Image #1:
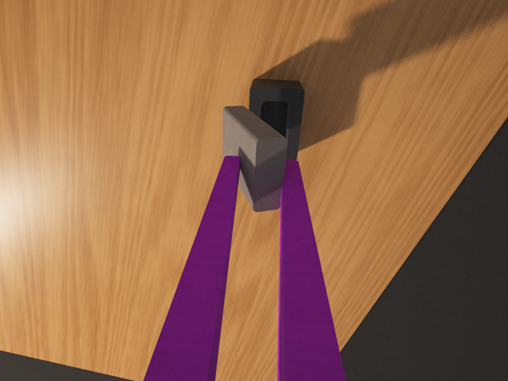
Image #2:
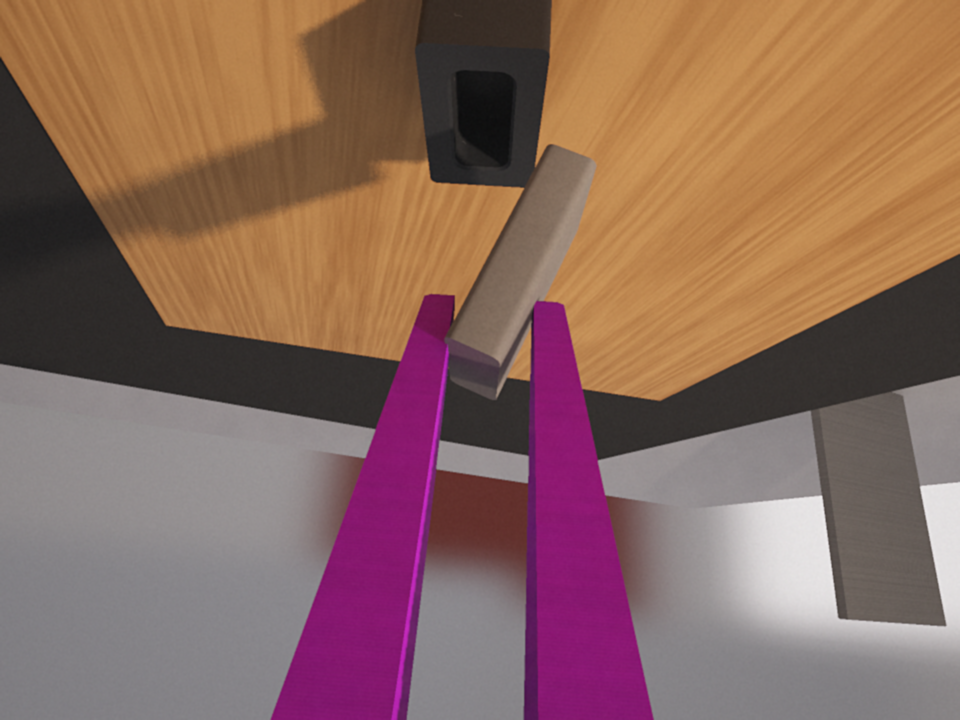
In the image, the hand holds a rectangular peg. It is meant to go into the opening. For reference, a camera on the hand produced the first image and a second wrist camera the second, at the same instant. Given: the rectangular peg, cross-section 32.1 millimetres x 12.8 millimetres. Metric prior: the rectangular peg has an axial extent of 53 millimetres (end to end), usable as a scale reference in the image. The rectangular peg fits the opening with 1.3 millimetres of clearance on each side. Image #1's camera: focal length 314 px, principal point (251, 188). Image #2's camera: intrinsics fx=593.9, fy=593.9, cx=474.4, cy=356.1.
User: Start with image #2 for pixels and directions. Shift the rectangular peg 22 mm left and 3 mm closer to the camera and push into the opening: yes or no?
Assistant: No. Tilt the rectangular peg's back end 21° right, pivoting on its tip. Then make that move, and slide it straight in.

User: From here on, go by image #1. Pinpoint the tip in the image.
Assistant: (233, 135)

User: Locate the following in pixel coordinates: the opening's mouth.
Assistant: (274, 131)

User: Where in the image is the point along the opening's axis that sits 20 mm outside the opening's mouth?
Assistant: (274, 142)

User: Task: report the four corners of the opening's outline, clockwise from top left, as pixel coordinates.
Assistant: (262, 101), (289, 102), (284, 159), (259, 157)

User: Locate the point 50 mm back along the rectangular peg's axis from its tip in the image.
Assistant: (266, 173)

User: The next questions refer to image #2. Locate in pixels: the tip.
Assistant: (562, 192)

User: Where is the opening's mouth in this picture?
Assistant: (481, 126)

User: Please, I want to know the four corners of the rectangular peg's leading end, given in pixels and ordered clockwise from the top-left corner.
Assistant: (546, 141), (598, 160), (576, 234), (534, 218)

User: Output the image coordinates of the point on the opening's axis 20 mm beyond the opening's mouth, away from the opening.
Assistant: (476, 189)

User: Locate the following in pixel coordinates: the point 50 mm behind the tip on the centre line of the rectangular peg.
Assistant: (478, 359)

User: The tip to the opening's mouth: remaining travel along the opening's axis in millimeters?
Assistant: 18 mm

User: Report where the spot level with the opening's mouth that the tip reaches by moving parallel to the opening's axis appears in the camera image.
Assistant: (564, 136)

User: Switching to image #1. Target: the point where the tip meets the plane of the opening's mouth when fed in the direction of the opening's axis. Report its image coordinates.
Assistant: (237, 125)

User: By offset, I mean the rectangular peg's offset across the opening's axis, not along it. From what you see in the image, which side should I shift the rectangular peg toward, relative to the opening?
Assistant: The right

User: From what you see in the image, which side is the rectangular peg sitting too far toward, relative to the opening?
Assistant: The left
